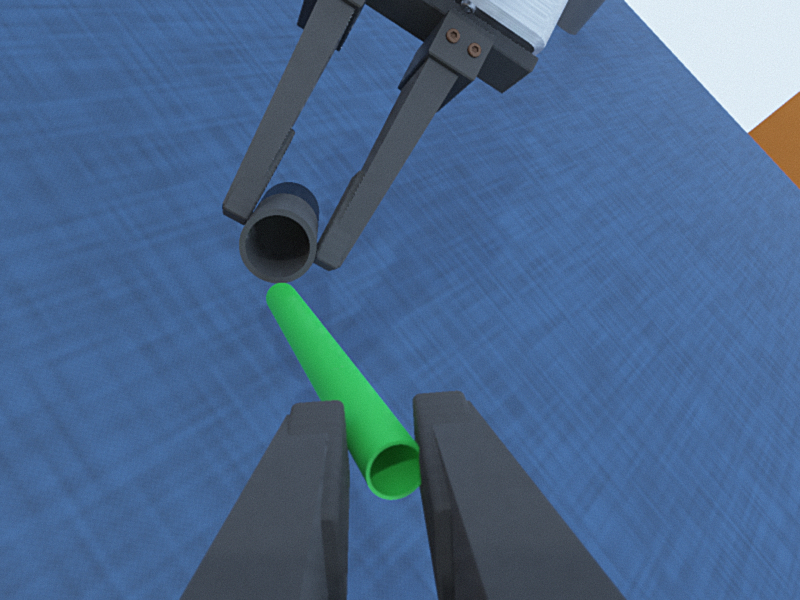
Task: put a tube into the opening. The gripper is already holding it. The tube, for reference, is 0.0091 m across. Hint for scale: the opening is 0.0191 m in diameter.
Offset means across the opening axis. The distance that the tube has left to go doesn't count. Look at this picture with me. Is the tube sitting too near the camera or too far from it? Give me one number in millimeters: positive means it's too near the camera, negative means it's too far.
-12.8 mm

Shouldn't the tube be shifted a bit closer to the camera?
Yes

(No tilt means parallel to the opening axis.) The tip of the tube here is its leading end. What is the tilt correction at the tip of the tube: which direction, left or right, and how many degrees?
Right, 10.7°

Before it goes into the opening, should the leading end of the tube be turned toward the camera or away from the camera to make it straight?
toward

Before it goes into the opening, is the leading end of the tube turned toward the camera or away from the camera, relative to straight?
away

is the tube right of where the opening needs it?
yes
